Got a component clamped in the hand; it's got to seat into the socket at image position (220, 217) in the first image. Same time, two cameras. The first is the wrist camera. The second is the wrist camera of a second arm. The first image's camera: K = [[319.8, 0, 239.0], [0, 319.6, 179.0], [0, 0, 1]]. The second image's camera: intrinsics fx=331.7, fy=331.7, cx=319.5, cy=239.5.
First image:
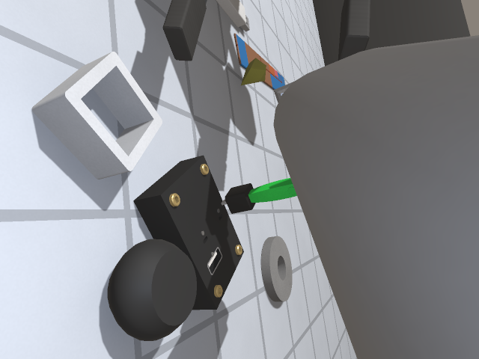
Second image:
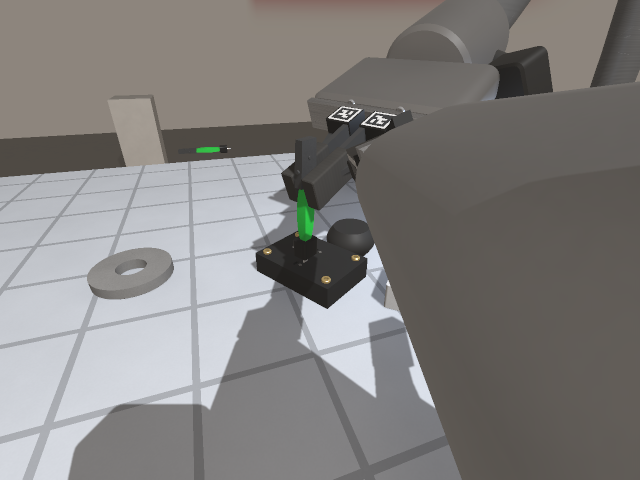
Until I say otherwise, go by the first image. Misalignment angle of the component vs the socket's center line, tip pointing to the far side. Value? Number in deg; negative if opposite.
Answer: 0
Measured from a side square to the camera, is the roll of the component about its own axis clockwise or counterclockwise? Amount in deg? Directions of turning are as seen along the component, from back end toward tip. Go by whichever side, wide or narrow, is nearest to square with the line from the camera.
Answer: Hard to tell from this view: probably between 25 degrees clockwise and 32 degrees counterclockwise. A closer look or another angle would help.
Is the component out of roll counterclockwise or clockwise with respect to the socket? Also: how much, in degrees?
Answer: Hard to tell from this view: somewhere between 30 degrees clockwise and 8 degrees counterclockwise. A closer look or another angle would help.
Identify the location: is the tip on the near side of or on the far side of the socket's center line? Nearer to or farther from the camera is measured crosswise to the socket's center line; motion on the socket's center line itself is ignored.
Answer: Near side
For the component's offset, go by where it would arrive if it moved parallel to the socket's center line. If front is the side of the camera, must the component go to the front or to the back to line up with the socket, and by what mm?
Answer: To the back, 3.8 mm.
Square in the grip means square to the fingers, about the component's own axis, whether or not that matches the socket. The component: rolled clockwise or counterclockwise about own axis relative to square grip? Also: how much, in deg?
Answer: Unclear from this view: somewhere between 25 degrees clockwise and 13 degrees counterclockwise. A closer look or another angle would help.
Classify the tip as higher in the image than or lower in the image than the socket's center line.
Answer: Higher
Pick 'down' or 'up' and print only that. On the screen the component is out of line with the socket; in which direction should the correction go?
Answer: down
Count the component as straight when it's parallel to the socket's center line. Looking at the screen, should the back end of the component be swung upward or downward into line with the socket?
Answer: downward
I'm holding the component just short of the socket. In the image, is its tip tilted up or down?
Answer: Down
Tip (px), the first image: (222, 202)
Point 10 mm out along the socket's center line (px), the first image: (238, 214)
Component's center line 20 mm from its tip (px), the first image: (259, 194)
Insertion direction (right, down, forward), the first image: [-0.89, 0.19, 0.42]
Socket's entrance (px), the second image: (295, 263)
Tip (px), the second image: (305, 260)
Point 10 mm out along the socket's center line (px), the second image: (295, 249)
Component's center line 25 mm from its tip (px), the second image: (305, 223)
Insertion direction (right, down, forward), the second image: [-0.01, 0.87, 0.49]
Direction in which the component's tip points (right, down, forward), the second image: [-0.03, 0.86, 0.52]
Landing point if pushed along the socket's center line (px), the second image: (305, 267)
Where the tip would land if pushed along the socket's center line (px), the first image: (214, 204)
